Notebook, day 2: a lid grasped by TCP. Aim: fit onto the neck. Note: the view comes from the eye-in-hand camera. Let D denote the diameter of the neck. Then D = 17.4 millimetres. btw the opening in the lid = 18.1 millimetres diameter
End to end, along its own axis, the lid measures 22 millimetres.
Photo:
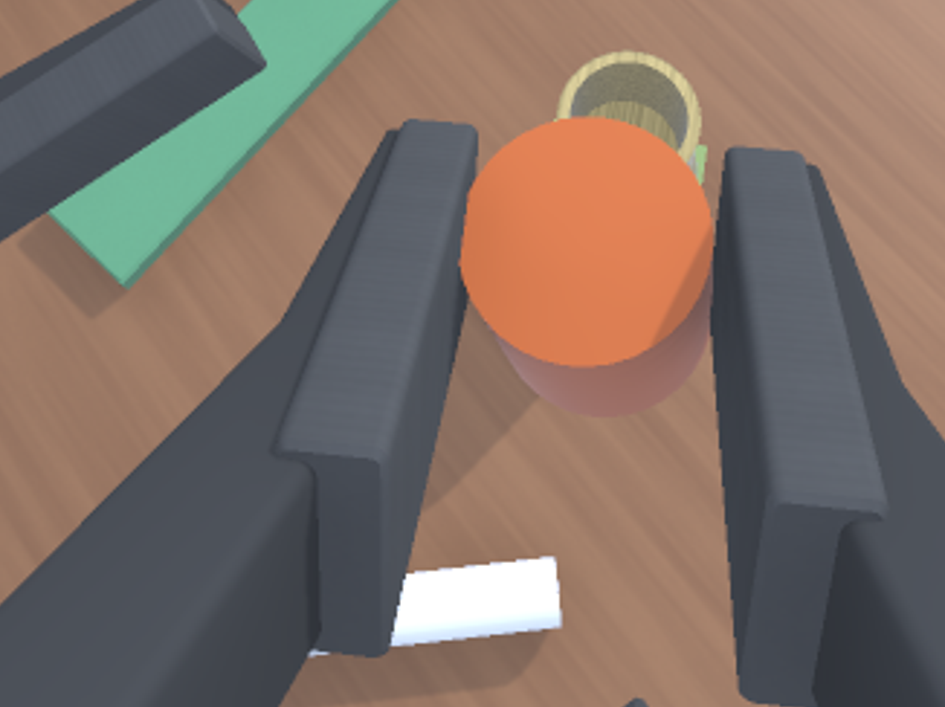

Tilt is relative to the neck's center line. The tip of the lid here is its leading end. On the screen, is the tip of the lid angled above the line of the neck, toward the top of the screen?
No

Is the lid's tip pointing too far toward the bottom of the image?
Yes

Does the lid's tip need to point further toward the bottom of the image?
No

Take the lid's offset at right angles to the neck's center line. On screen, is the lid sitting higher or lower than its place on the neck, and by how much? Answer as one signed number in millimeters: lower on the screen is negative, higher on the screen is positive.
-24 mm

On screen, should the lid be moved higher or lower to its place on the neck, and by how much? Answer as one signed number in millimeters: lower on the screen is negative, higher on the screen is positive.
+24 mm

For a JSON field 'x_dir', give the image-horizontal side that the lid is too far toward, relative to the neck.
left

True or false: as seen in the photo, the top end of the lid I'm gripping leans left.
True
